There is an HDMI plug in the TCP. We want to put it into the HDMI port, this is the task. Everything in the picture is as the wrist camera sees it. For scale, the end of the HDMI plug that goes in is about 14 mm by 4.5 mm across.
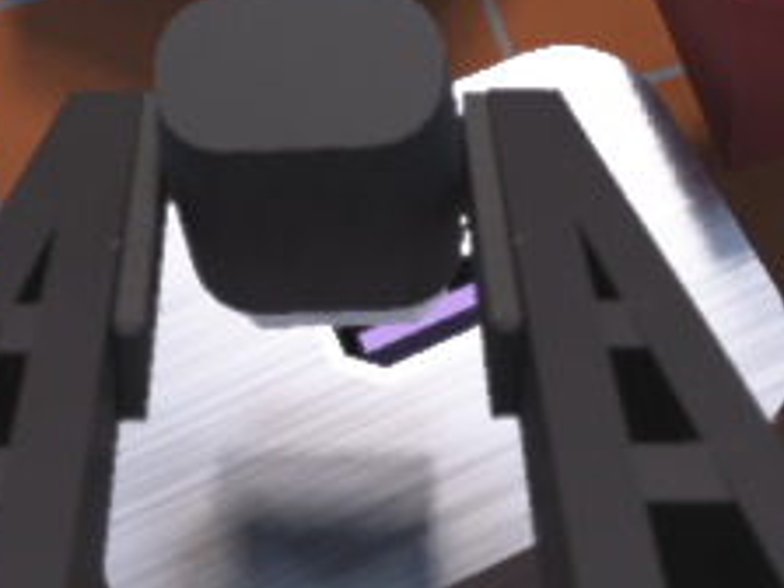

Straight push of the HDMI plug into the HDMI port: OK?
Not yet. Swing the HDMI plug's rear end 3° right, pivoting on its tip. Twist it 23° counterclockwise, as seen from its rear end. Move the HDMI plug 6.5 mm right and 4.0 mm to the far side. Then guide it straight in.
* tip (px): [337, 292]
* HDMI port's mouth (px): [436, 306]
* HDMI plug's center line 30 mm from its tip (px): [299, 75]
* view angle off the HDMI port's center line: 22°
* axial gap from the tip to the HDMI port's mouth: 12.1 mm
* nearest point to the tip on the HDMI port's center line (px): [439, 231]
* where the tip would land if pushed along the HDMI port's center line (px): [340, 363]
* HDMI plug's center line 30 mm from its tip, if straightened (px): [327, 64]
